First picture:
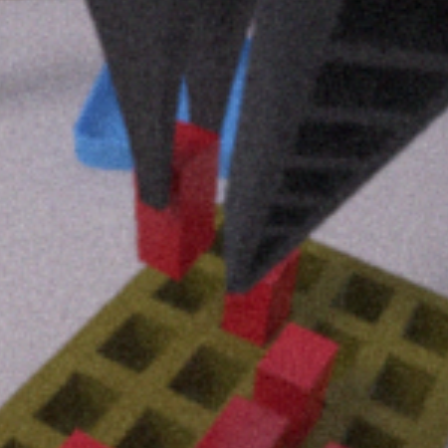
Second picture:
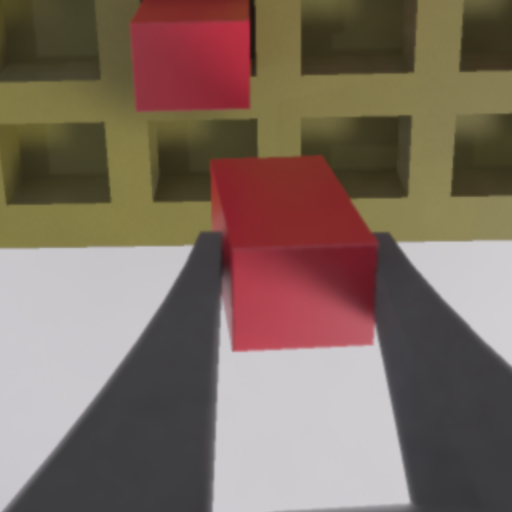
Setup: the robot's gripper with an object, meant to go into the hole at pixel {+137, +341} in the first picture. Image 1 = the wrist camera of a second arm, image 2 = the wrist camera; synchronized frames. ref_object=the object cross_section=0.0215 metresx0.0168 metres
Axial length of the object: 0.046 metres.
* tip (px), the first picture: (175, 251)
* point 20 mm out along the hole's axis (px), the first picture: (135, 300)
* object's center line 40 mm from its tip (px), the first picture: (177, 159)
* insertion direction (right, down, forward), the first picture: [0.01, 0.64, 0.77]
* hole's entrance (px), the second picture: (355, 158)
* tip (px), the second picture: (266, 198)
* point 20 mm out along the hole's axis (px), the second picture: (366, 192)
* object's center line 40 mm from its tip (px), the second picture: (298, 282)
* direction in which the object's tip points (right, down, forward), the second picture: [-0.08, -0.31, 0.95]
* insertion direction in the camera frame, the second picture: [0.03, -0.37, 0.93]
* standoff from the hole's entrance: 27.7 mm
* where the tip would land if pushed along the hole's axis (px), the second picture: (263, 150)
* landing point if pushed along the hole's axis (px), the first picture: (174, 310)
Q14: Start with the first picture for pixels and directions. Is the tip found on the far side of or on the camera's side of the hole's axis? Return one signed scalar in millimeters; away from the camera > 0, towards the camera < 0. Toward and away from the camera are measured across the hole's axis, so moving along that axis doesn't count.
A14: +15.6
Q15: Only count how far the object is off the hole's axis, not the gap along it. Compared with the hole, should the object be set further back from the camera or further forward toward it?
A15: Further forward
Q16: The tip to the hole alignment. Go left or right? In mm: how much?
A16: left, 13.4 mm
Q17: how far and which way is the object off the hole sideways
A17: 13.4 mm right
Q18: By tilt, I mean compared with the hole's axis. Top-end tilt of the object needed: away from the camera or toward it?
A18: The top end needs tilting 7° away from the camera.
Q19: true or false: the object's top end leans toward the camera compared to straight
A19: true
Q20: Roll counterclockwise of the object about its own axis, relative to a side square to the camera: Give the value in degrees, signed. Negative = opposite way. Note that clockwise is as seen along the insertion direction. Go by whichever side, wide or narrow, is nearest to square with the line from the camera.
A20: -33
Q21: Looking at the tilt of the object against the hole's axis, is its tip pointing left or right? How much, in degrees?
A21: 0°
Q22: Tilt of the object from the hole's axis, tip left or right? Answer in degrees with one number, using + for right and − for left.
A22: 0
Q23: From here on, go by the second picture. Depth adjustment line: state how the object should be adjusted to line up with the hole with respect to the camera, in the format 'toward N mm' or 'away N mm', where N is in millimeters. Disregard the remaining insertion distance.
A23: away 6.0 mm
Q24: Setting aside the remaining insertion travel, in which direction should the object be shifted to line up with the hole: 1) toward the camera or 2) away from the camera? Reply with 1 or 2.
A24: 2
